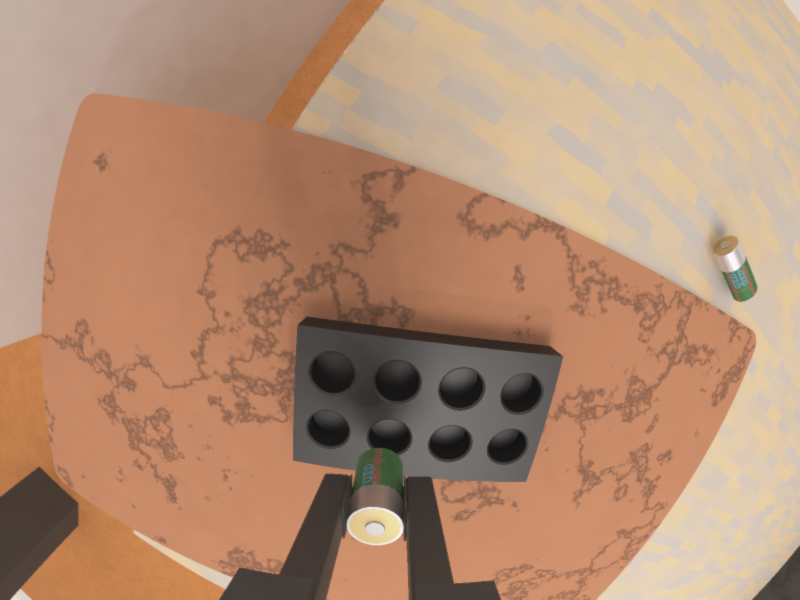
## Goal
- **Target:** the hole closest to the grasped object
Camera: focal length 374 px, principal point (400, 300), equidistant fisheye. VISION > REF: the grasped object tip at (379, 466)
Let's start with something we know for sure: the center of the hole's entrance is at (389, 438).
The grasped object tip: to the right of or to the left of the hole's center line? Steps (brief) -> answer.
Tip at (379, 466), hole at (389, 438)
Gap along the axis ≈ 30.9 mm
Pushed straight in, it lands at (382, 438)
Its miss has a component of 7.3 px left
Scale that way ≈ 1.57 px/mm
Offset = 7.3 / 1.57 = 4.6 mm
=> left
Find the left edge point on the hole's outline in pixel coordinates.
(368, 436)
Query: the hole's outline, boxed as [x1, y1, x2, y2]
[368, 420, 410, 455]
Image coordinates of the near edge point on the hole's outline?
(390, 420)
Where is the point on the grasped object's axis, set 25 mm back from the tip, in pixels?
(377, 493)
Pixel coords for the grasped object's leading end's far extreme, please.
(378, 483)
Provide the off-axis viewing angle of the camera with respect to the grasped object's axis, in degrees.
36°
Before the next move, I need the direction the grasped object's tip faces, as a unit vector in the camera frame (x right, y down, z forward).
[0.00, -0.18, 0.98]
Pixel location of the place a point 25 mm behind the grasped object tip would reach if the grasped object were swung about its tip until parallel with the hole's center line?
(377, 493)
